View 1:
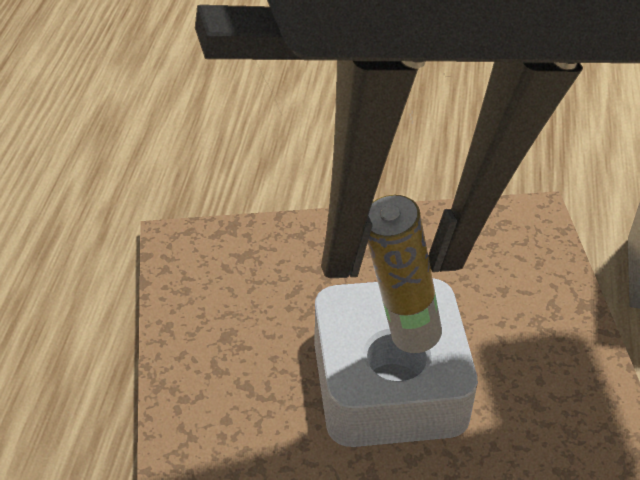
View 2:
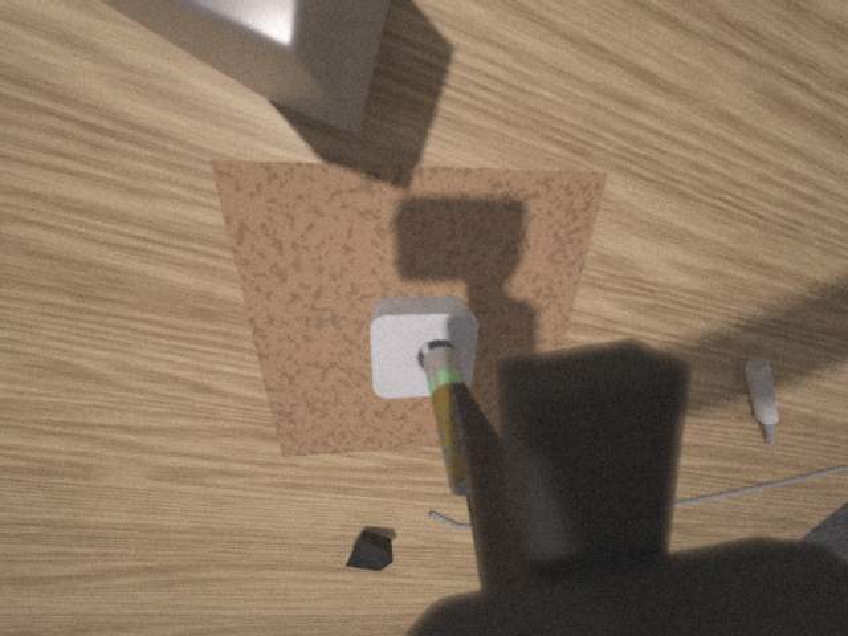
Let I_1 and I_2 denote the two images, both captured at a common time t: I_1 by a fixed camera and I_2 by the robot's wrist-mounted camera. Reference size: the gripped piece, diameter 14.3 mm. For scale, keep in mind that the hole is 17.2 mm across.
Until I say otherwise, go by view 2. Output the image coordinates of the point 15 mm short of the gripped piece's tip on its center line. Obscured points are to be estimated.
(448, 388)
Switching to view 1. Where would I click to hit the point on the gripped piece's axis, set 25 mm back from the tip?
(404, 278)
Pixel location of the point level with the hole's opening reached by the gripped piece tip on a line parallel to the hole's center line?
(414, 351)
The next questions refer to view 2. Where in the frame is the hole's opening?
(437, 358)
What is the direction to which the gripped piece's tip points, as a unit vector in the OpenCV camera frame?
[-0.15, -0.62, 0.77]
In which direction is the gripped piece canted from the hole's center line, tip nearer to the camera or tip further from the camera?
nearer
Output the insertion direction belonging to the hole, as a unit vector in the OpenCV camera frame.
[-0.12, -0.43, 0.89]
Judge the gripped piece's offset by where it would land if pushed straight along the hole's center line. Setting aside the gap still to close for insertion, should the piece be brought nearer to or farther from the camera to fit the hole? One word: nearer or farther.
farther
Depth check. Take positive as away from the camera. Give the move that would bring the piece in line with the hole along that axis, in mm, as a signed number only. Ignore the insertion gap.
+5.1
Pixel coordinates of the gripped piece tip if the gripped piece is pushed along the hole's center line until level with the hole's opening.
(437, 348)
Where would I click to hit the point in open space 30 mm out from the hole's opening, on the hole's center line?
(451, 405)
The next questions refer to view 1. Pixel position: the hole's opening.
(397, 354)
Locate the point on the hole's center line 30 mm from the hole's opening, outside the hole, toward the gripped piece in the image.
(404, 283)
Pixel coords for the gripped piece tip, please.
(416, 332)
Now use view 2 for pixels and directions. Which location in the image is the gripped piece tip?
(440, 358)
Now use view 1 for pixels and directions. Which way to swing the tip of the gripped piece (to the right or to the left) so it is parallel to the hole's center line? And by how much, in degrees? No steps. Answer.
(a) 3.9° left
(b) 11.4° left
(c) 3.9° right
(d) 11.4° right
b
